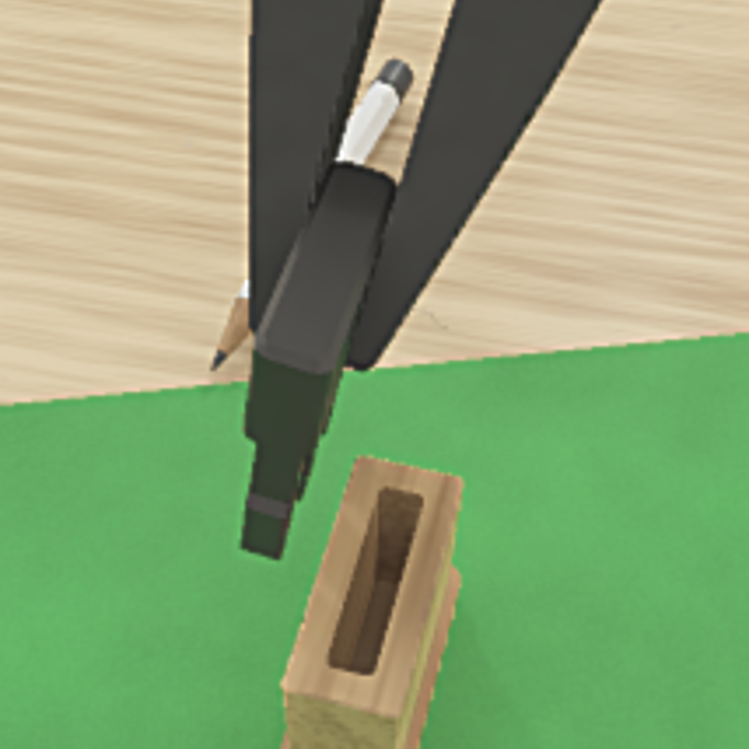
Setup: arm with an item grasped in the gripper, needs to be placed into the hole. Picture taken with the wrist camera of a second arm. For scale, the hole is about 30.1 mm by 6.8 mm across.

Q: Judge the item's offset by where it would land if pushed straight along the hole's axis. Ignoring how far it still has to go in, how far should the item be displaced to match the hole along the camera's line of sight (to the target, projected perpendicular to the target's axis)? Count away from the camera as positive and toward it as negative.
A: -15.1 mm
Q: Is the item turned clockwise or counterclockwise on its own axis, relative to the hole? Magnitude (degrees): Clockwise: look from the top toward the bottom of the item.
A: 0°
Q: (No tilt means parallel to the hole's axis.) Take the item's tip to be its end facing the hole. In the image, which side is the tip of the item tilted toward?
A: Left
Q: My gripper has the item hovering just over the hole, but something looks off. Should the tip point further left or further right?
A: Further right.
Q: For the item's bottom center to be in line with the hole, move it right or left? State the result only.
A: Right
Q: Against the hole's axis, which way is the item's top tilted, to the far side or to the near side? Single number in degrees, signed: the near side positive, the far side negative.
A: -1
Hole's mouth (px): [377, 577]
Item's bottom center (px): [286, 482]
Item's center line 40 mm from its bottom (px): [329, 271]
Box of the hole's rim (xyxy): [324, 485, 426, 678]
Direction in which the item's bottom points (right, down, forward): [-0.17, 0.47, 0.86]
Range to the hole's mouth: 16.0 cm
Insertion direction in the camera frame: [-0.01, 0.46, 0.89]
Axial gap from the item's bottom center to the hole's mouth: 1.4 mm
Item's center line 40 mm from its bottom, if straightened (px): [270, 273]
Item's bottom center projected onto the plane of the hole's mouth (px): [286, 488]
